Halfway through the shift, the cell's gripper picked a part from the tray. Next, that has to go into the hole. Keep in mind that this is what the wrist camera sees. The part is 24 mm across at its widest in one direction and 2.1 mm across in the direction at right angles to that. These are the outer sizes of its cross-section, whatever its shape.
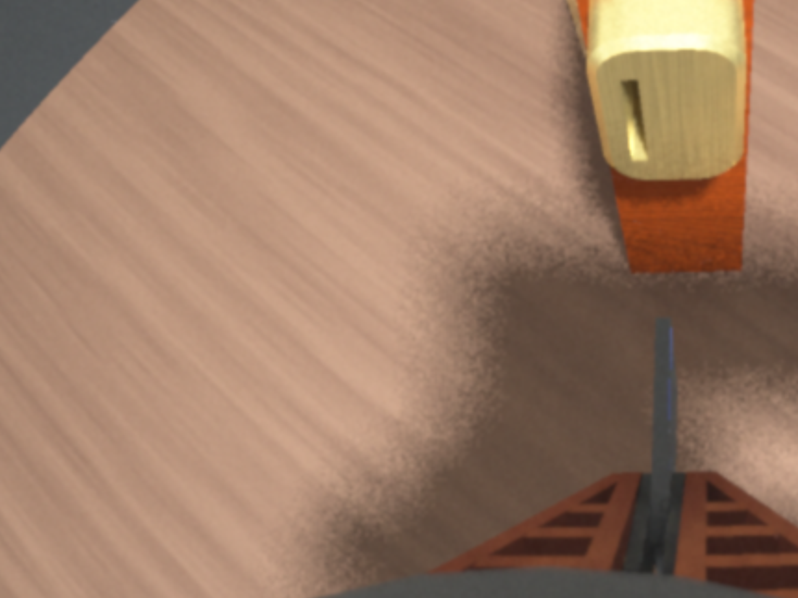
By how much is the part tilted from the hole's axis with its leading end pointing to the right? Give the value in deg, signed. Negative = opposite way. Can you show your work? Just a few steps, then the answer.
Leading end at (667, 354)
20 mm back along its center line: (664, 483)
If it were straight, that would be at (667, 487)
The difference has a component of 3.5 px to the left
At about 7.11 px/mm, that's 3.5 / 7.11 = 0.5 mm
Its rear end leans asin(0.5 / 20) = 1° that way, so its leading end points to the right
=> 1
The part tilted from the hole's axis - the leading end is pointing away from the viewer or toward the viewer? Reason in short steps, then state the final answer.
If it were straight, the part would be seen about 71° from end-on
It's seen about 65° from end-on
Its rear end leans 71 - 65 = 6° toward the viewer, so its leading end points away from the viewer
=> away
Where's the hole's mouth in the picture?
(635, 122)
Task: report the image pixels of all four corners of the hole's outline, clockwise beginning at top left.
(620, 80), (638, 79), (648, 159), (632, 160)
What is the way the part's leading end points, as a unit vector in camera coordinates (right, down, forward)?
[0.02, -0.89, 0.45]
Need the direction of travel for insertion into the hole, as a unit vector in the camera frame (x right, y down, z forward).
[0.00, -0.94, 0.34]
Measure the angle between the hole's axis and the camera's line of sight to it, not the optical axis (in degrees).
58
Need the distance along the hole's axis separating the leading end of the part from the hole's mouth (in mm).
39.2
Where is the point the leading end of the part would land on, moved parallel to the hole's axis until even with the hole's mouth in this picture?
(665, 125)
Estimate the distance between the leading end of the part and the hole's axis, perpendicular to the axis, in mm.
5.1
